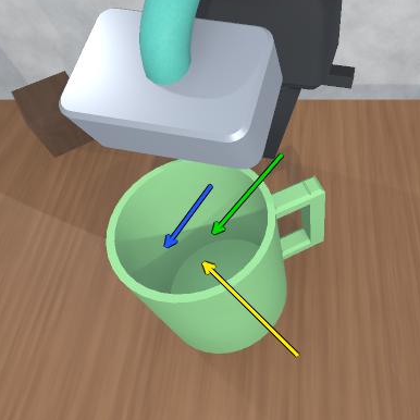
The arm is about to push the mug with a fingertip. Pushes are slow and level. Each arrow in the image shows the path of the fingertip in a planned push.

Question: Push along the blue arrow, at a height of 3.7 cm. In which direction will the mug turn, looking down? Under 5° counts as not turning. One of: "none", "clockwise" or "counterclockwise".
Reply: counterclockwise
